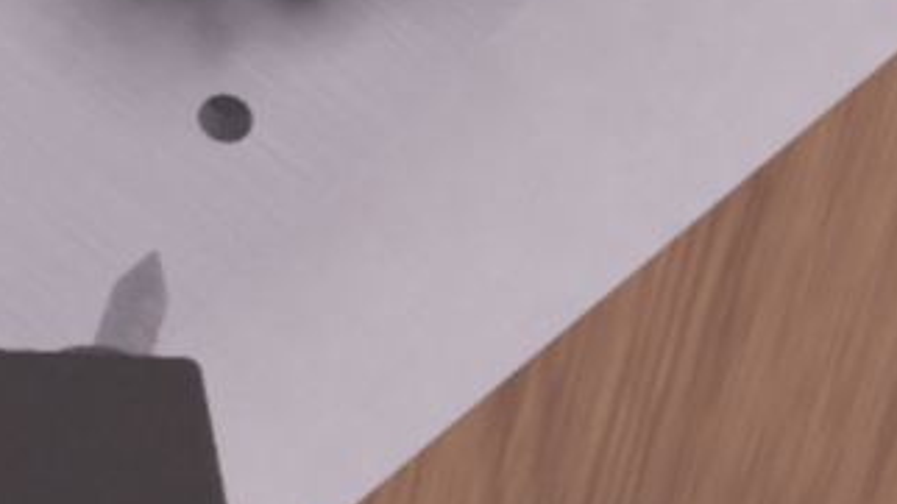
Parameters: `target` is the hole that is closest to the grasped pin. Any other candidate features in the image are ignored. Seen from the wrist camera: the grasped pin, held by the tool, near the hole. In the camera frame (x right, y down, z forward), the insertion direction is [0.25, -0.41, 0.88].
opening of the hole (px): [225, 118]
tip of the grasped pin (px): [155, 253]
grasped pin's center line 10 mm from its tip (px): [135, 311]
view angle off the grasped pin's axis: 32°
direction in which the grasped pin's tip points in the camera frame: [0.25, -0.39, 0.89]
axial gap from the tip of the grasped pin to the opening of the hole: 19.6 mm
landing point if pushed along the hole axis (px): [189, 150]
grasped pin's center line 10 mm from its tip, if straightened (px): [135, 313]
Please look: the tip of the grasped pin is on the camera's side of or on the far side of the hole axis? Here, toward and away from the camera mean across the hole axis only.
far side
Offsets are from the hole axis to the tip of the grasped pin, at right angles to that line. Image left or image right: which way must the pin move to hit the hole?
Image right
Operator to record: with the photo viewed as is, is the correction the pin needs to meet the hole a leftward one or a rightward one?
Rightward
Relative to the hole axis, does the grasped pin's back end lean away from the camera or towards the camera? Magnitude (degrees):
1° towards
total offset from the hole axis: 5.3 mm
